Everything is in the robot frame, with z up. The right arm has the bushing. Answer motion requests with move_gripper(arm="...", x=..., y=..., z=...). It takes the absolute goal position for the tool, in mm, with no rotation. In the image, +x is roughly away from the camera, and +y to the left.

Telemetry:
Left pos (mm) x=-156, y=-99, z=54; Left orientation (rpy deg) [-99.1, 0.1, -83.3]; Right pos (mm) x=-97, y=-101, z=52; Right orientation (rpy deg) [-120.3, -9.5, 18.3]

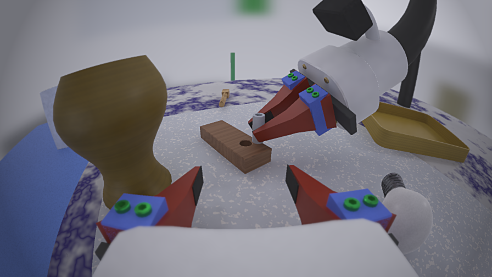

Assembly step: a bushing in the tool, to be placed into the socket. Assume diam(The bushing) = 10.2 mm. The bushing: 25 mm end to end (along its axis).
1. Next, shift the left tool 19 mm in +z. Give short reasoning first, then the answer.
Now at x=-156, y=-99, z=54
Move by x=0, y=0, z=19
x: -156 + 0 = -156
y: -99 + 0 = -99
z: 54 + 19 = 73
So: move_gripper(arm="left", x=-156, y=-99, z=73)
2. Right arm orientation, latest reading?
[-120.3, -9.5, 18.3]
